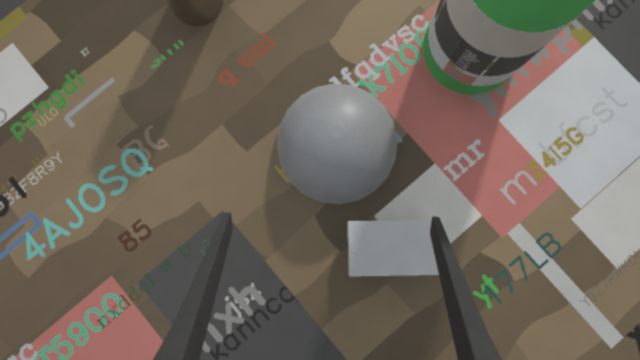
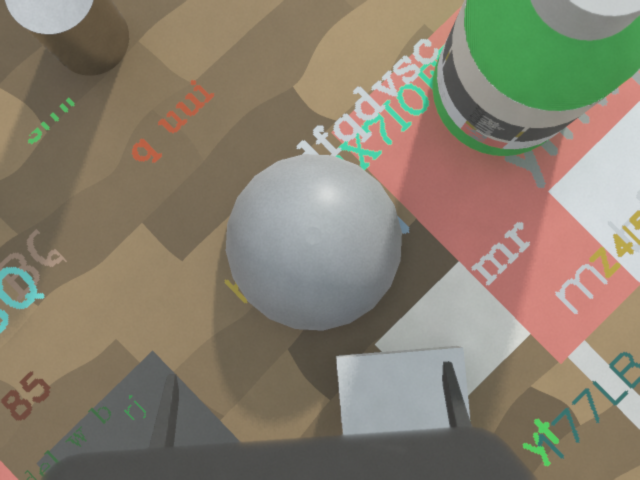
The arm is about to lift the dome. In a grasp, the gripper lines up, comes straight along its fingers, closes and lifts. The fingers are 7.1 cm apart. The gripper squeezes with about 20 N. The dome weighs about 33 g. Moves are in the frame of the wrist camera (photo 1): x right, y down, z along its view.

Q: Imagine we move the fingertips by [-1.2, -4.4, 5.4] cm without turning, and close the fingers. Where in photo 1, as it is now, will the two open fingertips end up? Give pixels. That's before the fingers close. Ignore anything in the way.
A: [227, 116] and [379, 118]

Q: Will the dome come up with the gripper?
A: No.

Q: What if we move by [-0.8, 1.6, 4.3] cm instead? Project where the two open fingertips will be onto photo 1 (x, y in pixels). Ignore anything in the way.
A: [230, 247] and [390, 251]

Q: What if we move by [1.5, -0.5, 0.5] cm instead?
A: [276, 206] and [469, 209]

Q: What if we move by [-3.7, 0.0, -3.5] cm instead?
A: [81, 230] and [328, 234]

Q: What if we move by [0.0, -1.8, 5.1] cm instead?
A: [251, 172] and [406, 174]

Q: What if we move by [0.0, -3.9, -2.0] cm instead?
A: [220, 102] and [445, 105]

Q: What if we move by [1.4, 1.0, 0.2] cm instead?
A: [271, 247] and [468, 251]

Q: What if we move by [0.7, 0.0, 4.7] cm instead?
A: [266, 211] and [424, 214]
